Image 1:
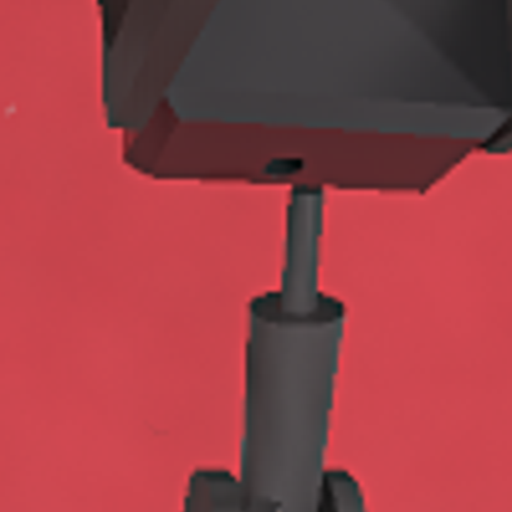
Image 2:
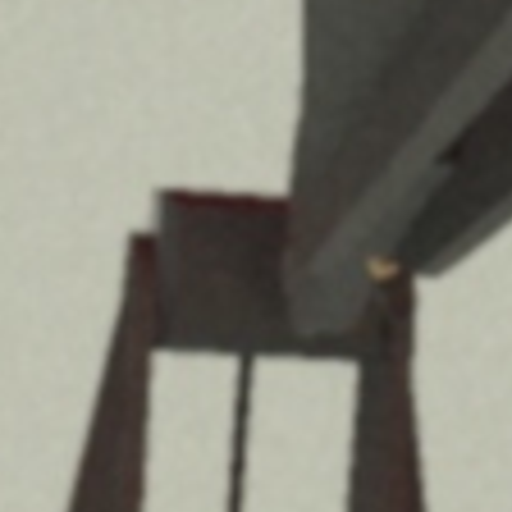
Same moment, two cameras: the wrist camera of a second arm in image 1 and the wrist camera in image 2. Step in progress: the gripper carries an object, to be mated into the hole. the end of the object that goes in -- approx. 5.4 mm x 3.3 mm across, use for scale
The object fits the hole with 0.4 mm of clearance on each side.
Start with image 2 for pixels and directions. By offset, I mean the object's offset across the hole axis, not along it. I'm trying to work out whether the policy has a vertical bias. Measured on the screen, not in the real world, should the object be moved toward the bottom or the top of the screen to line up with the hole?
Top

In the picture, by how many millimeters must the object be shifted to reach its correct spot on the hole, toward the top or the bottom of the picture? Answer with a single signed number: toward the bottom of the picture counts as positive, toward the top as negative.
-9 mm

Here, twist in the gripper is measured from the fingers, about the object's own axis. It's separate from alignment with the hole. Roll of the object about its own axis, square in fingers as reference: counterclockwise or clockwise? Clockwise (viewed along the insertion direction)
counterclockwise

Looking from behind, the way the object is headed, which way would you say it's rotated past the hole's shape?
Counterclockwise.

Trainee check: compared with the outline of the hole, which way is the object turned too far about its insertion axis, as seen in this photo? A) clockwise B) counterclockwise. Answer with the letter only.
B

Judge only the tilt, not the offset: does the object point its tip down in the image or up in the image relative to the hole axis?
down
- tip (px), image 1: (307, 190)
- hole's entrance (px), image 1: (284, 167)
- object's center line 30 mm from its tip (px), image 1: (281, 471)
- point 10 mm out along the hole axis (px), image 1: (286, 258)
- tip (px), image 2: (301, 320)
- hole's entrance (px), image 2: (298, 256)
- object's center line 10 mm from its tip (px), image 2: (316, 292)
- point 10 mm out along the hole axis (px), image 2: (313, 259)
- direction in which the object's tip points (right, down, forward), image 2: [-0.03, 0.29, 0.96]
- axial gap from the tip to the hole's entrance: 5 mm
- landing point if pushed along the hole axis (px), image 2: (293, 316)
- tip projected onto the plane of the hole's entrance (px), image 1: (305, 140)

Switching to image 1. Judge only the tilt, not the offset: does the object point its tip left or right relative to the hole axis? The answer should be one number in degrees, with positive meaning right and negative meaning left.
6

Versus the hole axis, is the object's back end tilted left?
yes

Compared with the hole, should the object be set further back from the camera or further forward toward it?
Further back

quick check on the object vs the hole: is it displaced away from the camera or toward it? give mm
toward the camera, 9 mm

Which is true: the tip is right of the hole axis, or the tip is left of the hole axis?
right

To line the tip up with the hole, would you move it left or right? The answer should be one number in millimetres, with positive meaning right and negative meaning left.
-2
